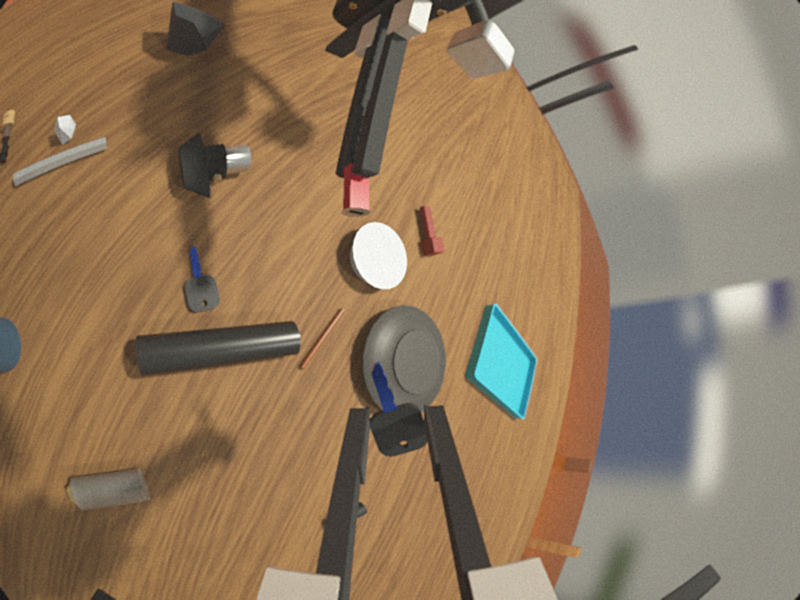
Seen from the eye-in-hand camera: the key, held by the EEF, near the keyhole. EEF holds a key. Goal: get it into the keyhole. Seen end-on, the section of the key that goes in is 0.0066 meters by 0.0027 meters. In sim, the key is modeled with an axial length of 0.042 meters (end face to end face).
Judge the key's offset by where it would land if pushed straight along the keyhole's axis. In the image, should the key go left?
Yes
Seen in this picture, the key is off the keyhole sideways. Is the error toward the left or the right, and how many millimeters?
Toward the right, 7 mm
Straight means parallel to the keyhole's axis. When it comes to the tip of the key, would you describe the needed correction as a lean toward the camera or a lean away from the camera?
Away
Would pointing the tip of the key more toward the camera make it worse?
Yes
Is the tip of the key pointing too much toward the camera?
Yes
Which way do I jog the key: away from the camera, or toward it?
away
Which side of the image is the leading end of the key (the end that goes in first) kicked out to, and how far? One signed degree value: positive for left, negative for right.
15.2°
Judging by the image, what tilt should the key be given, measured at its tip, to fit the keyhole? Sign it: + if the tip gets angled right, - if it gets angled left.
15.2°
